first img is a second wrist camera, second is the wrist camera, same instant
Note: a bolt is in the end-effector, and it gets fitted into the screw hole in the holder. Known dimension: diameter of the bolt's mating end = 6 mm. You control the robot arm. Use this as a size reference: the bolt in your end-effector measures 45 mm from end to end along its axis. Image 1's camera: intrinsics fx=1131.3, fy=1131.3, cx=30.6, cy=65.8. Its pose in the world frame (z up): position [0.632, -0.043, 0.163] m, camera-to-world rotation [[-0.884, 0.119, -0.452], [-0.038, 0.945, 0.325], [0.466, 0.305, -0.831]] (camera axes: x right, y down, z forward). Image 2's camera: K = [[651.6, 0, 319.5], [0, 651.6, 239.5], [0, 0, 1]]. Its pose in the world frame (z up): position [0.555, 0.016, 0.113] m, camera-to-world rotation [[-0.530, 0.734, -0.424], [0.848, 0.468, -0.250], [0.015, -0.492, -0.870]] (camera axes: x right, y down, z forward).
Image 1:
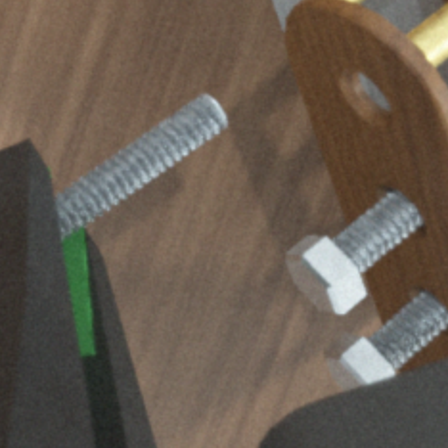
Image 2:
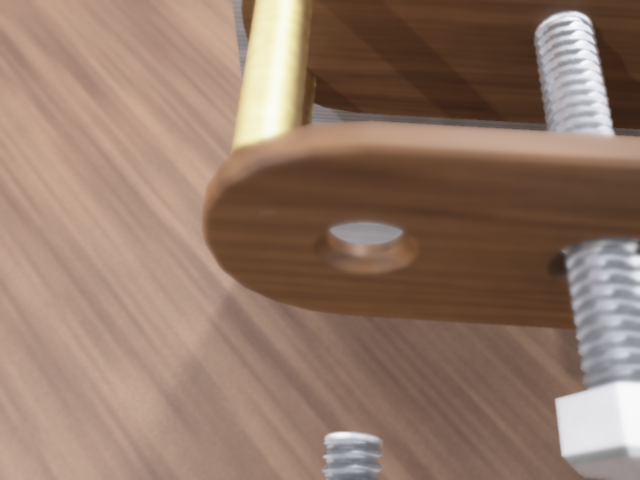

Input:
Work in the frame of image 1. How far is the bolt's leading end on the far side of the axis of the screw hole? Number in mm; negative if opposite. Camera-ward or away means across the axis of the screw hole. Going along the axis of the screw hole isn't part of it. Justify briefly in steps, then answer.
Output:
Image 1: tip at [215, 110], screw hole at [365, 99]
Image 2: tip at [354, 437], screw hole at [365, 249]
Let g be the gap along the axis, d the offset away from image 1's camera, and s the offset downward in image 1
s ≈ -10.7 mm
In image 1 it looks 16.4 mm out along the axis: 0.9 g + 0.44 d + 0.02 s = 16.4
In image 2 it looks -0.6 mm across the axis (right is positive): 0.6 d + 0.8 s = -0.6
Solving: g = 12.0 mm, d = 13.3 mm
Answer: +13.3
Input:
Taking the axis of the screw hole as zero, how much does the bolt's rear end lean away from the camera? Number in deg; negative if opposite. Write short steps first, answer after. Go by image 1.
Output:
If it were straight, the bolt would be seen about 70° from end-on
It's seen about 71° from end-on
Its rear end leans 71 - 70 = 1° away from the camera, so its tip points toward the camera
Answer: +1
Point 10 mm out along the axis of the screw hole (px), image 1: [307, 144]
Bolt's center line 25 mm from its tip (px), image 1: [67, 212]
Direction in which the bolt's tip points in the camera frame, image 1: [0.82, -0.53, 0.22]
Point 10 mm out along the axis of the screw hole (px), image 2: [362, 361]
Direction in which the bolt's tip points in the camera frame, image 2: [0.08, -0.88, 0.46]
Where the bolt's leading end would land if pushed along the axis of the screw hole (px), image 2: [357, 324]
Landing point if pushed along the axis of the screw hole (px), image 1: [279, 61]
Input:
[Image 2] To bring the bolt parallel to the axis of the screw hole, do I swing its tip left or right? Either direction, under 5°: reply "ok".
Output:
ok
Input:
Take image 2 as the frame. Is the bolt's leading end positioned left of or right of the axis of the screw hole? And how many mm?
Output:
Left, 0.5 mm
